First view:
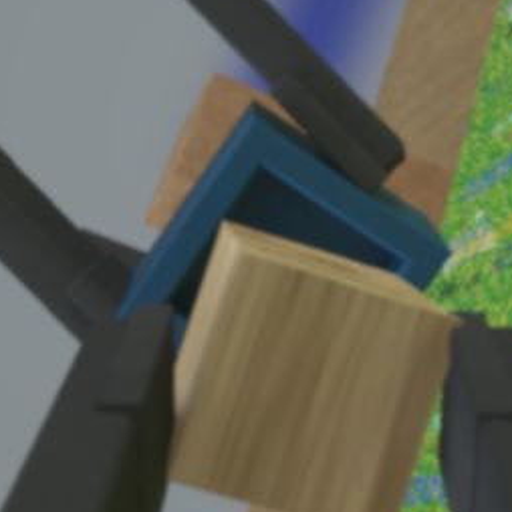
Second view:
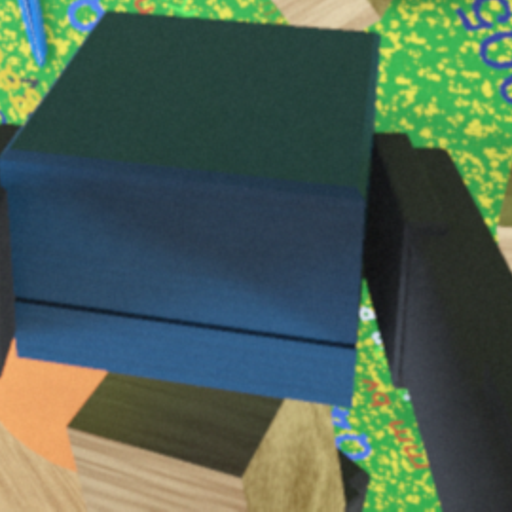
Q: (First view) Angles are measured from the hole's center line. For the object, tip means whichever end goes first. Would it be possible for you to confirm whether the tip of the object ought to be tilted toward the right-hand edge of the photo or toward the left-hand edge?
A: It ought to be tilted toward the right-hand edge.
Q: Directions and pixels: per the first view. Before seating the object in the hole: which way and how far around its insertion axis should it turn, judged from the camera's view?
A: clockwise 16°
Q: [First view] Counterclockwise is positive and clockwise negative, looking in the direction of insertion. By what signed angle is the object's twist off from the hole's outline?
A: +16°
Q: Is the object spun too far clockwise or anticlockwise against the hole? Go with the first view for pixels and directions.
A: anticlockwise
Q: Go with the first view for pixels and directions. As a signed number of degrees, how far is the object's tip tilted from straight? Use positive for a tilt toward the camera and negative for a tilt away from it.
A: -7°
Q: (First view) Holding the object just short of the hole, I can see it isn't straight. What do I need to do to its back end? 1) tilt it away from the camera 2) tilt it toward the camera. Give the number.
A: 1
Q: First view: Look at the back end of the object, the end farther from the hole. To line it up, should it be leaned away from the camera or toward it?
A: Away
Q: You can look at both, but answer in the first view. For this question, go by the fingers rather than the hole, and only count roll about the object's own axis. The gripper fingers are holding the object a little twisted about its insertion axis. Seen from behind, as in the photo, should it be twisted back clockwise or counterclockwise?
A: Counterclockwise
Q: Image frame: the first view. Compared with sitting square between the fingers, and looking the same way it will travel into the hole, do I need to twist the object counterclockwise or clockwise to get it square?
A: counterclockwise
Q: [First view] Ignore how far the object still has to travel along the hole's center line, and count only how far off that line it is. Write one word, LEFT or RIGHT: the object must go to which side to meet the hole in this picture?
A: RIGHT
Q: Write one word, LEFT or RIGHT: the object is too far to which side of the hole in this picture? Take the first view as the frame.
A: LEFT
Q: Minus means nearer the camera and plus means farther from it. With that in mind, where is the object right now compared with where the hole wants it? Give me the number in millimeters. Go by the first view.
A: +2 mm
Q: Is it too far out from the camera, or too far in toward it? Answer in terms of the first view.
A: Too far out from the camera, 2 mm.
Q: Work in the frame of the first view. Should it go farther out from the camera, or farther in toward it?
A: Farther in toward the camera, 2 mm.
